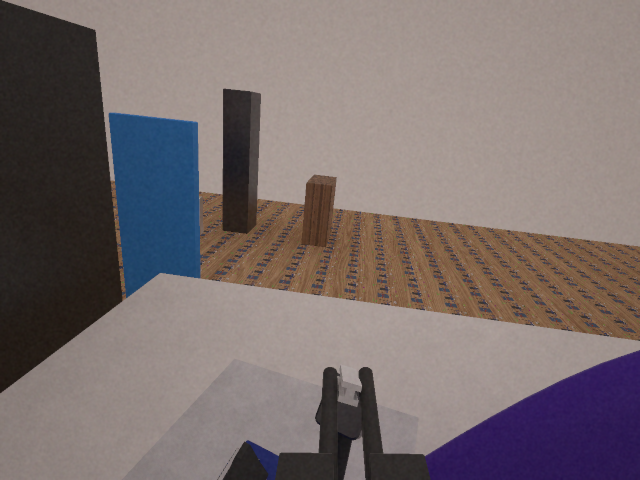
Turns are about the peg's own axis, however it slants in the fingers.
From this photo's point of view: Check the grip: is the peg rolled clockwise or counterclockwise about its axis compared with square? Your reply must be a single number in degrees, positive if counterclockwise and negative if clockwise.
-16
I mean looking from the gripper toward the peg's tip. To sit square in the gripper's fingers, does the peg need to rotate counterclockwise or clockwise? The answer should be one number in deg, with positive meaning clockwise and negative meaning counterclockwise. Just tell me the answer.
-16
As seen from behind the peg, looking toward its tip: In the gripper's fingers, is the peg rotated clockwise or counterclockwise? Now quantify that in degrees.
Clockwise, 16°
